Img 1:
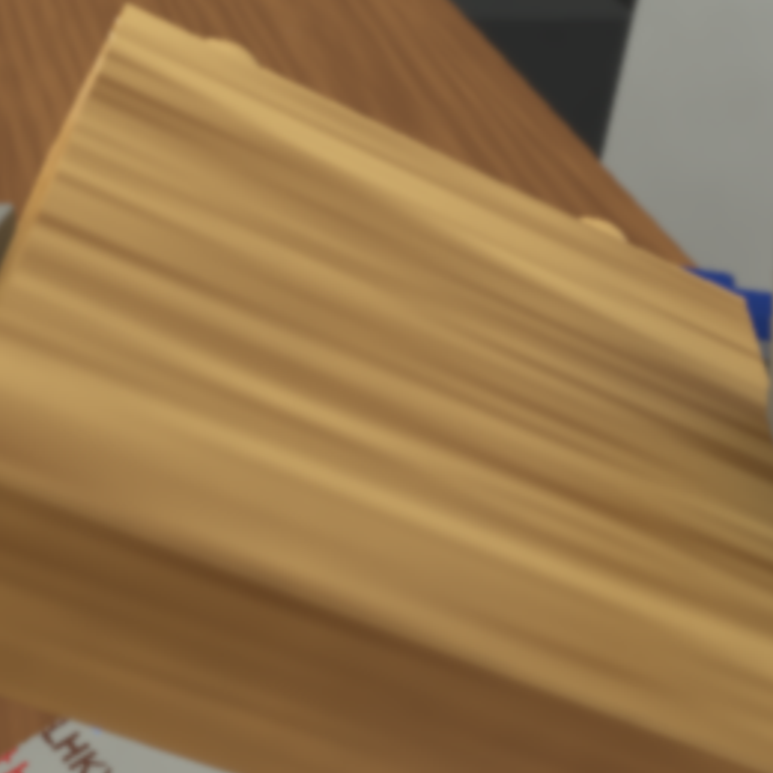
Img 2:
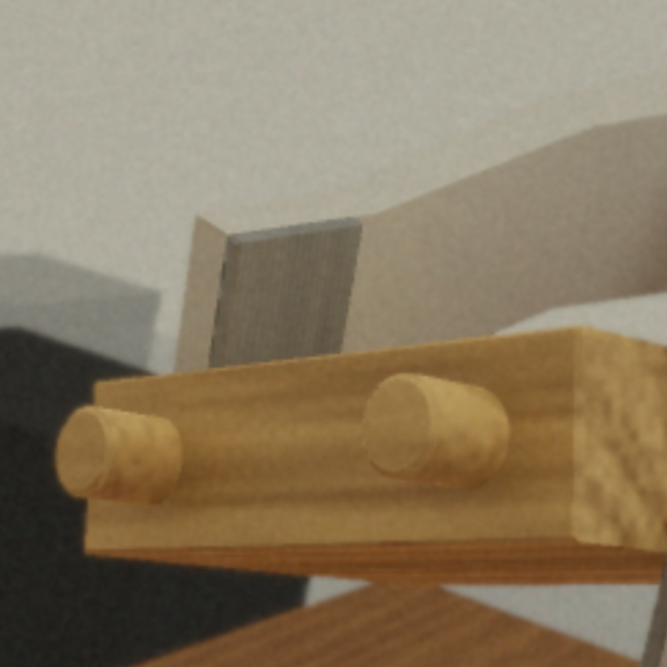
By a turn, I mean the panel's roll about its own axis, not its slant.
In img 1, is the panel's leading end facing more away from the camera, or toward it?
Away
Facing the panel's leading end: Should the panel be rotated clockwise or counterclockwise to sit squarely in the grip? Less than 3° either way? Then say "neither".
Clockwise
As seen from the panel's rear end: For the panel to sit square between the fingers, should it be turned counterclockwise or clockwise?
Counterclockwise
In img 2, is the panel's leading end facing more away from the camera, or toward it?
Toward
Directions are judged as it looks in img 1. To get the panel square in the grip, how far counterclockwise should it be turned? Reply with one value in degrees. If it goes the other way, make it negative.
29
